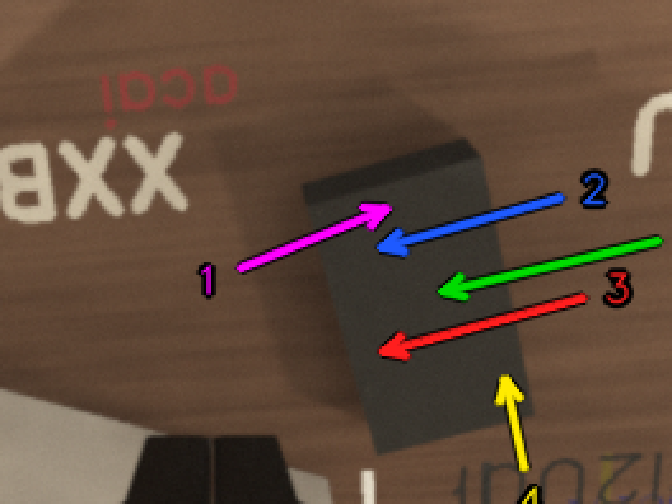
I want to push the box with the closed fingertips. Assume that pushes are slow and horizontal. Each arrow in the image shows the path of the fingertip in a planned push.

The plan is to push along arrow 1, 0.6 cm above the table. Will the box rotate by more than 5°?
Yes.
